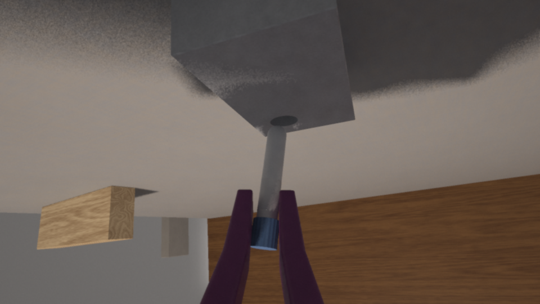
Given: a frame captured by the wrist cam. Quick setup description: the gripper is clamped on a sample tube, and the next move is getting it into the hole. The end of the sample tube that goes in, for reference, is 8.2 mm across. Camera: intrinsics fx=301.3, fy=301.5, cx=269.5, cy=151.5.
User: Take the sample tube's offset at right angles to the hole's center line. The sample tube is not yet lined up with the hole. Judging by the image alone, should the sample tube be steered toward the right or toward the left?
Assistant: Toward the right
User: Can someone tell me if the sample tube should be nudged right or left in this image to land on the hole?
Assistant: It should be nudged right.
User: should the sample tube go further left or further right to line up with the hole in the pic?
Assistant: further right
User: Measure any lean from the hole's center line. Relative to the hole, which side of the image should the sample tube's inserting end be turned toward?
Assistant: Left
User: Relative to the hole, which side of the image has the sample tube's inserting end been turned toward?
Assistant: Right
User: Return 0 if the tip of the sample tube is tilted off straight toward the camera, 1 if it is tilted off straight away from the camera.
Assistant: 1
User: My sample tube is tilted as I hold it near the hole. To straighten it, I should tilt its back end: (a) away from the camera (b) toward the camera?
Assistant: a
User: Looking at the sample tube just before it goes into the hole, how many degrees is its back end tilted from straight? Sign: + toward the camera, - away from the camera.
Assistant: +8°
